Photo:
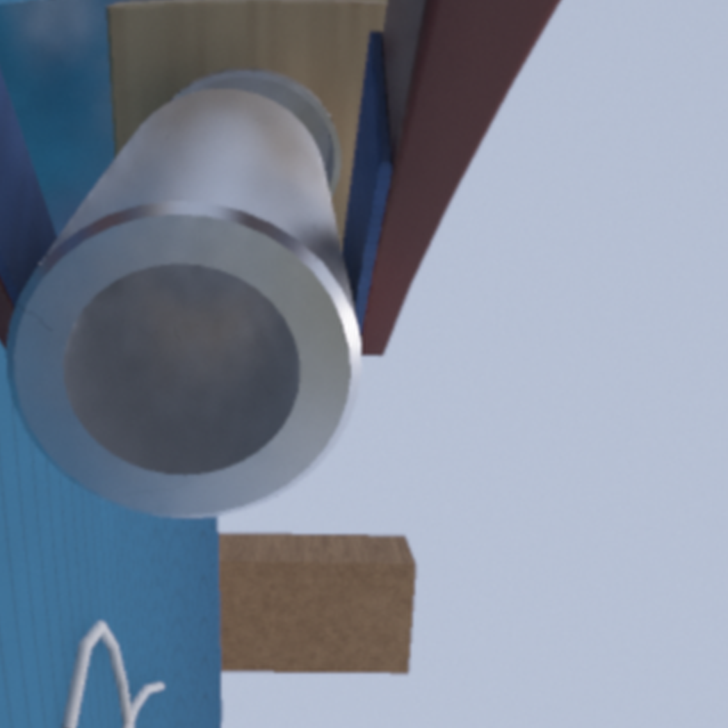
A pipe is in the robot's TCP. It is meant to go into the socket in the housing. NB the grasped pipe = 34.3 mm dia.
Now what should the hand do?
Shift the pipe 3.0 mm right and 1.8 mm down in the image. Then push it straight in.

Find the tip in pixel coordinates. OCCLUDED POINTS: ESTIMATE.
(222, 183)

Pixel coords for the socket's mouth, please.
(243, 160)

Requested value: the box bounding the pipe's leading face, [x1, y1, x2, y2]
[120, 89, 324, 274]

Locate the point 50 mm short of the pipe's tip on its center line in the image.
(203, 265)

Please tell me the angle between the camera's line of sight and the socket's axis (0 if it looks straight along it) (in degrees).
11°

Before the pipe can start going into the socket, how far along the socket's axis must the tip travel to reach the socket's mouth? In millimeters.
Hard to tell from nearly end-on: probably 25 to 47 mm. A look from the side would help.

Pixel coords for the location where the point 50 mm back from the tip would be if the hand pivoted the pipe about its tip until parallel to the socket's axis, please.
(206, 265)

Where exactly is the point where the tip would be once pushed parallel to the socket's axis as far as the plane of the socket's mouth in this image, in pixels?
(228, 152)

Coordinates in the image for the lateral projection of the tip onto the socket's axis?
(240, 193)
